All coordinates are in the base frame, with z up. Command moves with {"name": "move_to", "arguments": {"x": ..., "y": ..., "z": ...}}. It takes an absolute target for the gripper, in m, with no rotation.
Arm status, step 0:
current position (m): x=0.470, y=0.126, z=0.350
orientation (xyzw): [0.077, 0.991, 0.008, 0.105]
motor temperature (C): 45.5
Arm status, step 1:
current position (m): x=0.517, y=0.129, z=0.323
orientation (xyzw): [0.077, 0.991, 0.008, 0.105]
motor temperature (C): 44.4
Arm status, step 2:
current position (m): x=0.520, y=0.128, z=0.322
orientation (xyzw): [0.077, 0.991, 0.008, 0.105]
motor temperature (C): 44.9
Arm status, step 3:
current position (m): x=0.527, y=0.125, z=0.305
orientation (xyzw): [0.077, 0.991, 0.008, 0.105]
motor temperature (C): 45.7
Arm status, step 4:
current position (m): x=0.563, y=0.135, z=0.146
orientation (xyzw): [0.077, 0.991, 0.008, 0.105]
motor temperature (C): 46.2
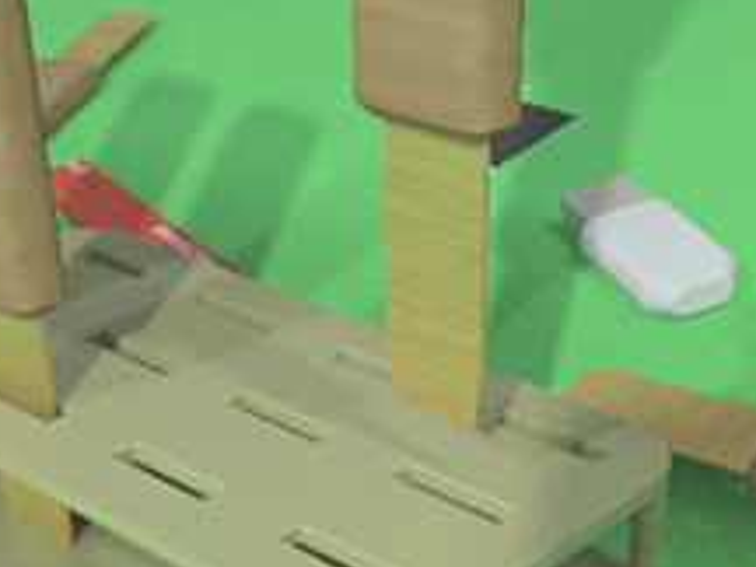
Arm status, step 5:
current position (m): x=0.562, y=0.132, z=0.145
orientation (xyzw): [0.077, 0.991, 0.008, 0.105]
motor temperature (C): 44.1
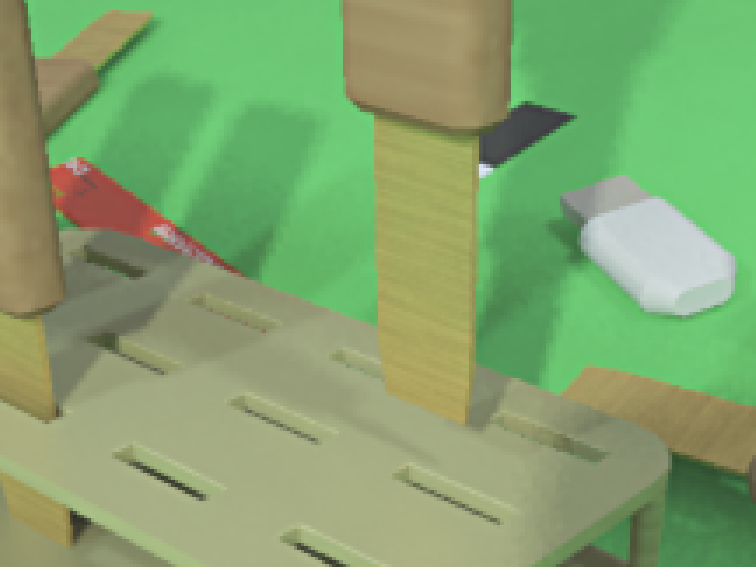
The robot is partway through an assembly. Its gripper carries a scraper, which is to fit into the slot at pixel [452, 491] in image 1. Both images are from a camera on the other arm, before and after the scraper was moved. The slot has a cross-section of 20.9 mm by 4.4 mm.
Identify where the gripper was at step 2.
x=0.520, y=0.128, z=0.322

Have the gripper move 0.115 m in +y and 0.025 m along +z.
{"name": "move_to", "arguments": {"x": 0.562, "y": 0.247, "z": 0.170}}

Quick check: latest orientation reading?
[0.077, 0.991, 0.008, 0.105]
